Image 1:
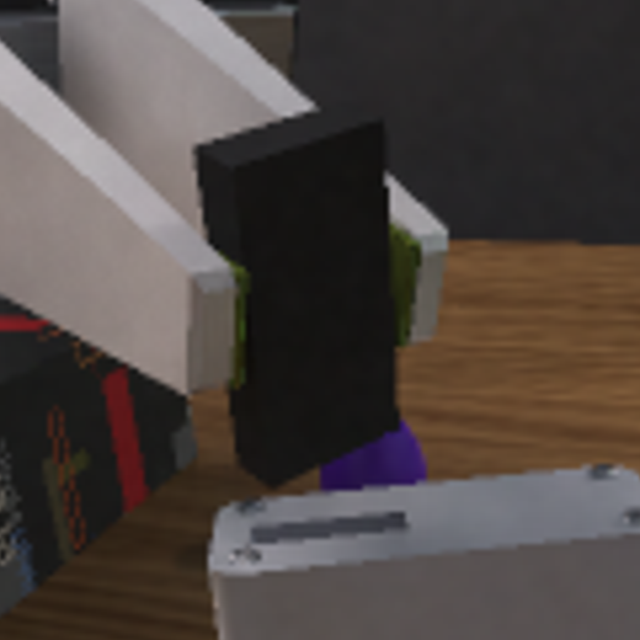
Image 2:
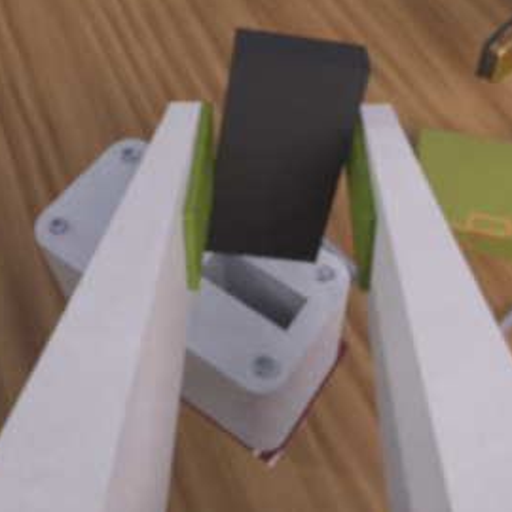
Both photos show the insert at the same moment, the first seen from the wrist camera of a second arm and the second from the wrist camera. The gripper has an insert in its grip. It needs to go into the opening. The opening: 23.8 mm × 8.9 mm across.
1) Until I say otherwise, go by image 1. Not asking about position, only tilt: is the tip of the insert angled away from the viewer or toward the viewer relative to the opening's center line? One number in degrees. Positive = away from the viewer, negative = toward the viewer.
19
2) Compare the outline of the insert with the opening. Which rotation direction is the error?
Counterclockwise
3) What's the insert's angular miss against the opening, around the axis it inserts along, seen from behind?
34 degrees counterclockwise
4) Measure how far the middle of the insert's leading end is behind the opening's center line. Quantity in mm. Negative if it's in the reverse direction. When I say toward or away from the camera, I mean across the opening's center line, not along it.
-3.6
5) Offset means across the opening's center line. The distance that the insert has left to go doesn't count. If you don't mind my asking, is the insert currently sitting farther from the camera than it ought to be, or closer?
closer
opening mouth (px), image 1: (328, 528)
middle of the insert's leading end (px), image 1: (320, 446)
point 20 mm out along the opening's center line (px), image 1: (313, 399)
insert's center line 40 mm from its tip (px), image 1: (295, 186)
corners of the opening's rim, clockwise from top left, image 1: (250, 526), (403, 511), (408, 529), (248, 545)
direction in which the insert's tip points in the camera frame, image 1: [-0.01, 0.76, 0.65]
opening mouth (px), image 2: (252, 286)
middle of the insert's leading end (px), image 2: (260, 243)
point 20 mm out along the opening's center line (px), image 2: (249, 241)
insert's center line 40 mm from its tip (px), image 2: (295, 82)
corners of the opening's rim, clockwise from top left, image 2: (221, 243), (309, 299), (286, 332), (196, 273)
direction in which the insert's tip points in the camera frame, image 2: [-0.18, 0.81, 0.56]
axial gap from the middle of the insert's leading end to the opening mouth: 13.8 mm
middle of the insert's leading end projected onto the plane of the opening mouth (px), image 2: (261, 273)
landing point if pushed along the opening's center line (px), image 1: (330, 535)
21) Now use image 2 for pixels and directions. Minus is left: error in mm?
2.0 mm
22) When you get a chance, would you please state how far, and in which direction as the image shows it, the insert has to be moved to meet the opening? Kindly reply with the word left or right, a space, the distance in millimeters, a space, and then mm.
left 2.0 mm
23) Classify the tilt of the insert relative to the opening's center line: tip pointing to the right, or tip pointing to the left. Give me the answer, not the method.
left
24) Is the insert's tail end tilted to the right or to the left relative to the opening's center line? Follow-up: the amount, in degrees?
right, 11 degrees
